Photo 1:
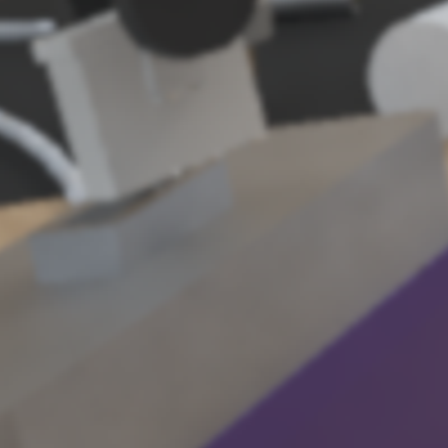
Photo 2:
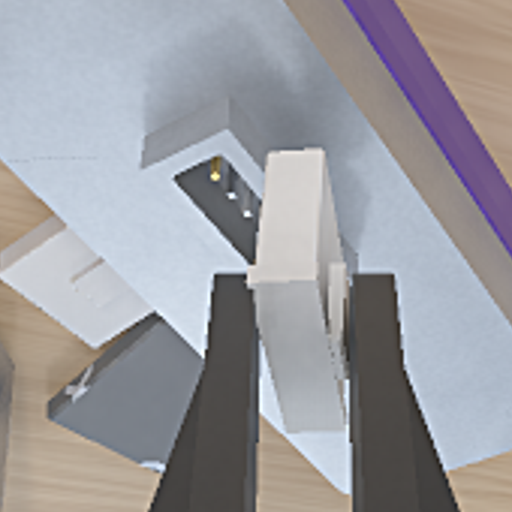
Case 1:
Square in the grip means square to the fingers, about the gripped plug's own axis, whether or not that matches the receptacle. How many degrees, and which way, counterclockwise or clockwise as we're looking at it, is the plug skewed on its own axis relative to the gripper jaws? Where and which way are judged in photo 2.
8 degrees counterclockwise

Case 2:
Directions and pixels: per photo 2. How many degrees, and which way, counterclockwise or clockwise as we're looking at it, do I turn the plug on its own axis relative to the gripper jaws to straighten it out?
8 degrees clockwise

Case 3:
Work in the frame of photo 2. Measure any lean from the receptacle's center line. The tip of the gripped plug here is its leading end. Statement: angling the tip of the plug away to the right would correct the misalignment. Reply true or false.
false

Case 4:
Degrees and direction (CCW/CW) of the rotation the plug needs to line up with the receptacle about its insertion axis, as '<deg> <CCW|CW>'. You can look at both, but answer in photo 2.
23 CCW

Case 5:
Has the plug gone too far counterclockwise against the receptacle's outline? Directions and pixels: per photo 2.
No

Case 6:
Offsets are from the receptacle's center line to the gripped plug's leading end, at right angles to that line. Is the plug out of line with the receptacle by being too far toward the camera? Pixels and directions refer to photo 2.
Yes

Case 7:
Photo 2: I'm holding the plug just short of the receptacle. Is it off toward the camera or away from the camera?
It's off toward the camera.

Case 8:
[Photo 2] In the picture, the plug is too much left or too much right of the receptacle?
Too much right

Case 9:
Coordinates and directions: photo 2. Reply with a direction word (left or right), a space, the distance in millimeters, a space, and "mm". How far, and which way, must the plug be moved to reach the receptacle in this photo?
left 6 mm

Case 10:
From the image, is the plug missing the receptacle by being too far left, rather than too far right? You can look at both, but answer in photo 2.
No

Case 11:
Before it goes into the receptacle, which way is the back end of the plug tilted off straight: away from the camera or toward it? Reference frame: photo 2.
The back end is tilted 2° away from the camera.

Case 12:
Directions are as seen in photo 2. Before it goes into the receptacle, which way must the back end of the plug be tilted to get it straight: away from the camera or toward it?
The back end must be tilted 2° toward the camera.
